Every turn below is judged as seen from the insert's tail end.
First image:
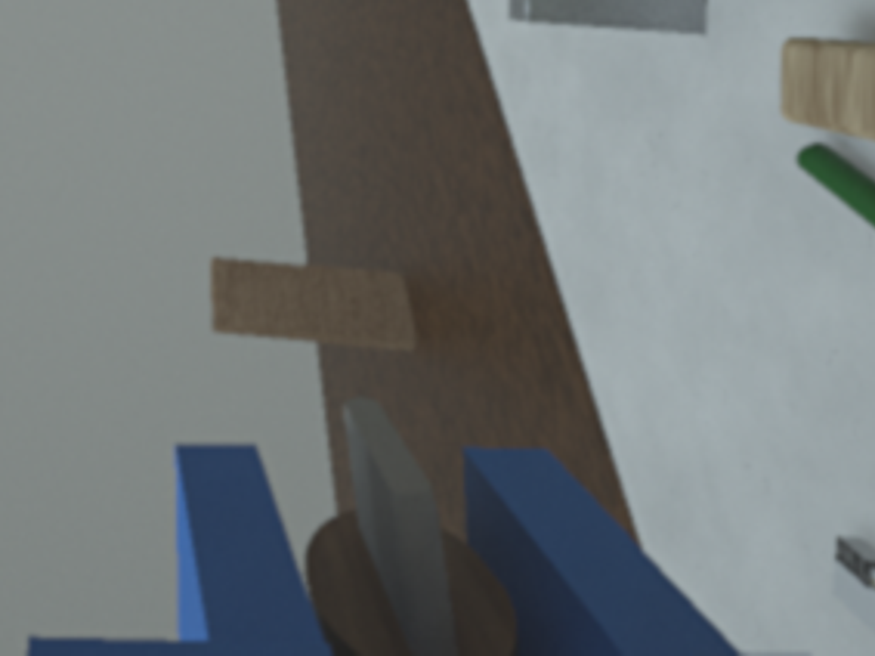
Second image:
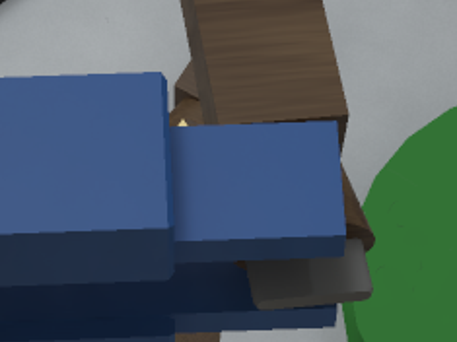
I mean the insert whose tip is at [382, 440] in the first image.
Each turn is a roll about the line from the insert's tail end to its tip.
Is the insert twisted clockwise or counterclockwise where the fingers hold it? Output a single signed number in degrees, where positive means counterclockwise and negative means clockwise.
4
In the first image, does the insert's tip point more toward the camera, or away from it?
Toward
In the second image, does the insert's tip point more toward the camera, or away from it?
Toward
